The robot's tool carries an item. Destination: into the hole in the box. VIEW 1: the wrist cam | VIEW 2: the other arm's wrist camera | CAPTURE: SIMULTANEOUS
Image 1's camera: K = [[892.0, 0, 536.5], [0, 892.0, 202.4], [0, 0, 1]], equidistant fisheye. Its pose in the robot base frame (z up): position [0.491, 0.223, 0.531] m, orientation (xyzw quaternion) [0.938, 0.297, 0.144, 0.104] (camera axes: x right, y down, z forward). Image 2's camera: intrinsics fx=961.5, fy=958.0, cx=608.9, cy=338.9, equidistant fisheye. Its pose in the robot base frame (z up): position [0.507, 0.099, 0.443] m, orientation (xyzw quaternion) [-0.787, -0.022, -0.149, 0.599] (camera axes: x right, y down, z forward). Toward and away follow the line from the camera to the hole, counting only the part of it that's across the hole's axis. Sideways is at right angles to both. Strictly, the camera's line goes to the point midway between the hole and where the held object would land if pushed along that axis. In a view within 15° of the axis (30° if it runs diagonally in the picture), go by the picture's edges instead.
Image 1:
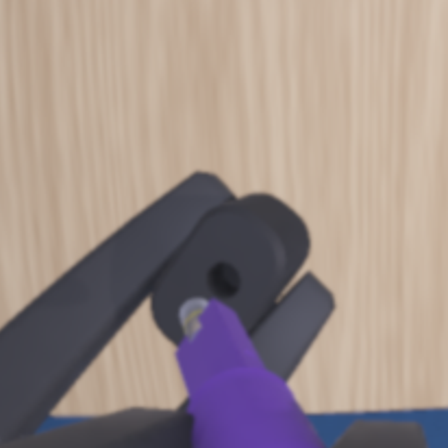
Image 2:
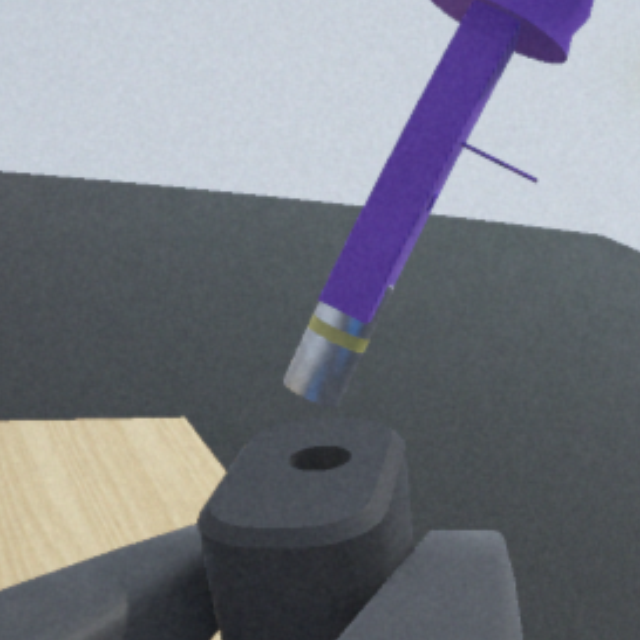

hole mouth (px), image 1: [223, 280]
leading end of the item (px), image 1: [196, 314]
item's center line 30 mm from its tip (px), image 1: [238, 410]
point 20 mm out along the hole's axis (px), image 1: [170, 314]
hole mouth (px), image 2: [320, 457]
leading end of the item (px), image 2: [310, 394]
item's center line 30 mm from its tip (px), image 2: [482, 49]
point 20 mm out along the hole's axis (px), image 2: [299, 221]
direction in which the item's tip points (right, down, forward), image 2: [-0.45, 0.90, 0.00]
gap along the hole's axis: 7.0 mm
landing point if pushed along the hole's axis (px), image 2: [319, 475]
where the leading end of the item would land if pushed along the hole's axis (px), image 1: [213, 302]
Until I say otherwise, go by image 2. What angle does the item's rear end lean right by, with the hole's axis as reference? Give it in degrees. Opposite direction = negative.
30
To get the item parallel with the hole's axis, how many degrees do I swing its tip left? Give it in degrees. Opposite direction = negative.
-30
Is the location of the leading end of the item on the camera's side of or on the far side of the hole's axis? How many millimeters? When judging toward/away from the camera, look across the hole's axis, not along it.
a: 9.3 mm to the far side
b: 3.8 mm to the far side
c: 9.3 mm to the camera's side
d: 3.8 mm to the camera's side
d
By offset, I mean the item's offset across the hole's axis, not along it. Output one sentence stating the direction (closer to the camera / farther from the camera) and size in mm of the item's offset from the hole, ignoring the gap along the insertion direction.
The item is 3.8 mm closer to the camera.
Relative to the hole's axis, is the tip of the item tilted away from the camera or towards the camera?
towards
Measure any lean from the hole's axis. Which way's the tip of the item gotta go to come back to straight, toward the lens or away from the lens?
Away
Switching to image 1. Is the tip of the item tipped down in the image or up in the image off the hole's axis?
up
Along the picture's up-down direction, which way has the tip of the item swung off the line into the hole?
Upward
